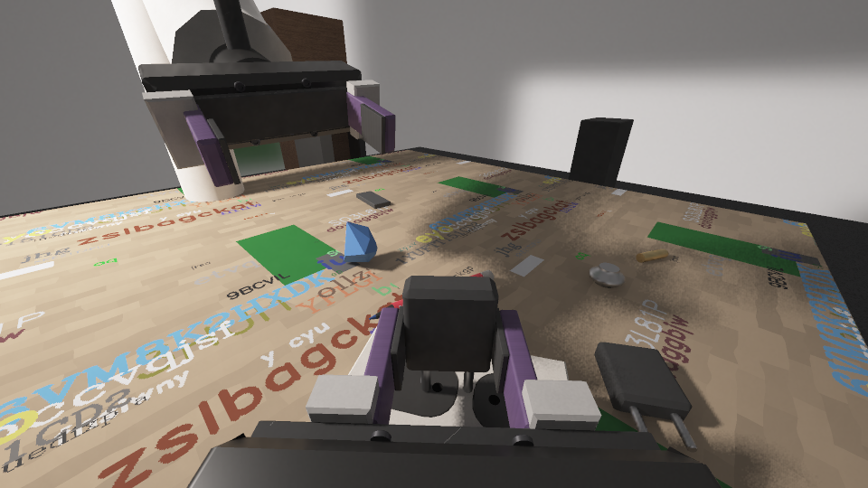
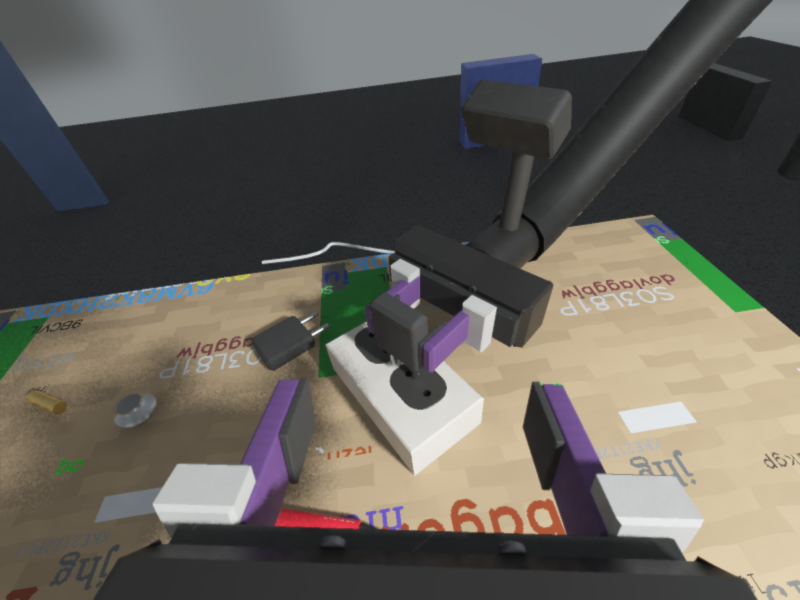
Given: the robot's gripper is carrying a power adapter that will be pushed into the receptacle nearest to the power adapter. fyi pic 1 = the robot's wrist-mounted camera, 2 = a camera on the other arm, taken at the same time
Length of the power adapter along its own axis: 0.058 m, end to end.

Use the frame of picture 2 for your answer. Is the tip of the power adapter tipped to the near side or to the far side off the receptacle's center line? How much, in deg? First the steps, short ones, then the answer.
If it were straight, the power adapter would be seen about 36° from end-on
It's seen about 36° from end-on
Its top leans 36 - 36 = 0°
=> 0°

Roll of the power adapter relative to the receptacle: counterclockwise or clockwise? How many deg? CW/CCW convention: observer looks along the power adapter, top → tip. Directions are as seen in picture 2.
Counterclockwise, 12°

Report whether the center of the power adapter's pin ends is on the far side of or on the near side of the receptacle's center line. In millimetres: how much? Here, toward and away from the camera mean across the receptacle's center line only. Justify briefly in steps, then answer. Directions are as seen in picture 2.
Picture 2: tip at (404, 369), receptacle at (417, 383)
Picture 1: tip at (446, 388), receptacle at (417, 382)
Let g be the gap along the axis, d the offset away from picture 2's camera, and s the offset to the right in picture 2
s ≈ -7.4 mm
In picture 2 it looks 9.6 mm out along the axis: 0.56 g + 0.83 d + 0.02 s = 9.6
In picture 1 it looks -3.1 mm out along the axis: 0.62 g - 0.6 d - 0.51 s = -3.1
Solving: g = 0.2 mm, d = 11.6 mm
=> Far side, 11.6 mm

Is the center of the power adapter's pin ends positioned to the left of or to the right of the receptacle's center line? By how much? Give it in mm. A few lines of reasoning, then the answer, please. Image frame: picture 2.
Tip at (404, 369), receptacle at (417, 383)
Gap along the axis ≈ 0.2 mm
Pushed straight in, it lands at (404, 369)
Its miss has a component of 11.3 px left
Scale that way ≈ 1.53 px/mm
Offset = 11.3 / 1.53 = 7.4 mm
=> Left, 7.4 mm
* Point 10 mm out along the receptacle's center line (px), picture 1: (417, 367)
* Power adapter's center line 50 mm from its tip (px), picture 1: (449, 300)
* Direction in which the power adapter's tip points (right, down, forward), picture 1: [0.00, 0.89, 0.46]
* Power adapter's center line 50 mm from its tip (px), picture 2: (398, 317)
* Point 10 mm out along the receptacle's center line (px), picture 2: (416, 374)
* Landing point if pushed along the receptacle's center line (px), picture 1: (446, 389)
